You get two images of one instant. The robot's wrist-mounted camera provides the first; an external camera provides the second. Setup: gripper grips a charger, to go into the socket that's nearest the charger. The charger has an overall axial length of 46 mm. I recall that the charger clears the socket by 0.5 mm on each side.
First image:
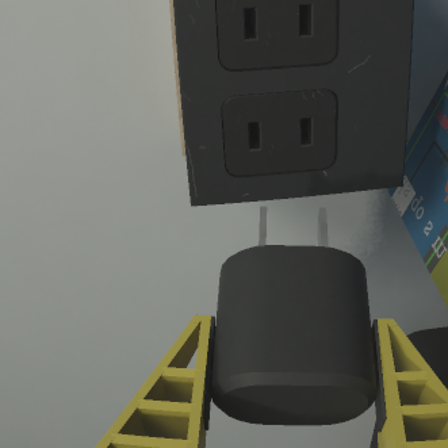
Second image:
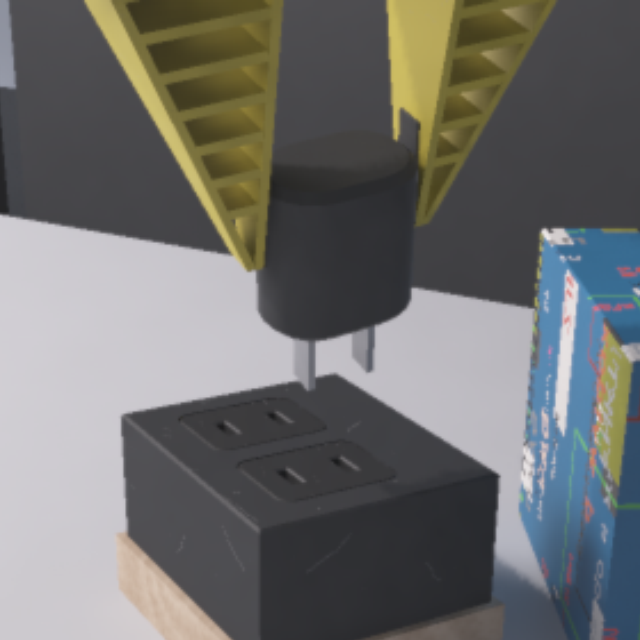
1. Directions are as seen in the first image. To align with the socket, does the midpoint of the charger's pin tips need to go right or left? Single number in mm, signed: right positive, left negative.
2.5
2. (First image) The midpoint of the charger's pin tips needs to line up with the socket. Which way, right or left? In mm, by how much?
Right, 2.5 mm
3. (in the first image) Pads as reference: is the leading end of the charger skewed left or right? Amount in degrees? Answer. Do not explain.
0.0°
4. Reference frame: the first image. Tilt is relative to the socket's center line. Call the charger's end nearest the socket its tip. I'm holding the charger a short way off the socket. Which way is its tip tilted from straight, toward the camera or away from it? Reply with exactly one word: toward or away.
toward
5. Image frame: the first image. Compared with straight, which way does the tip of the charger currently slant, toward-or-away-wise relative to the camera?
Toward the camera
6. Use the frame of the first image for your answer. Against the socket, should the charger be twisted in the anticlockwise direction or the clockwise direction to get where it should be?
anticlockwise
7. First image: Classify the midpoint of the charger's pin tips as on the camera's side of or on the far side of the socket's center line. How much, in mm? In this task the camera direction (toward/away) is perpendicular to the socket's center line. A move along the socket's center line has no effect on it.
Far side, 7.3 mm
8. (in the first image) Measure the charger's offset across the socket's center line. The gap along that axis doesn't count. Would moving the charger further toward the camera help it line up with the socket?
Yes
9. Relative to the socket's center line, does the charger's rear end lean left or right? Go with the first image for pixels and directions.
Left
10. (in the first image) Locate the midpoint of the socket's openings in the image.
x=280, y=134
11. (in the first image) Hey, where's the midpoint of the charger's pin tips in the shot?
x=292, y=215
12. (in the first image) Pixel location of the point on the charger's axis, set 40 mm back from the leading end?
x=293, y=378
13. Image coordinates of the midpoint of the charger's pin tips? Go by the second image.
x=333, y=373
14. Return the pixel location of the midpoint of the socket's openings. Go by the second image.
x=316, y=469
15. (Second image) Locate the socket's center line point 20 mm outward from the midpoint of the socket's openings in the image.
x=317, y=378
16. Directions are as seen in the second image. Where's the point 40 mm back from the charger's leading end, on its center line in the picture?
x=336, y=190
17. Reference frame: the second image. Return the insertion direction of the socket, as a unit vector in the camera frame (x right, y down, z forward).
[-0.01, 0.89, 0.46]
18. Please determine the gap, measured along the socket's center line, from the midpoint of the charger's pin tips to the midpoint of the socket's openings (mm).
23.6 mm
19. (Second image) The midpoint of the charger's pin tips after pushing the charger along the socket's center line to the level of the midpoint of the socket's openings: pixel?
x=331, y=484
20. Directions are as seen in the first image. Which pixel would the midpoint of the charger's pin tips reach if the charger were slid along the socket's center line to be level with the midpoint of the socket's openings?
x=278, y=161
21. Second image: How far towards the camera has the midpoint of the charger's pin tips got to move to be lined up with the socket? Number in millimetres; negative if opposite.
-7.1
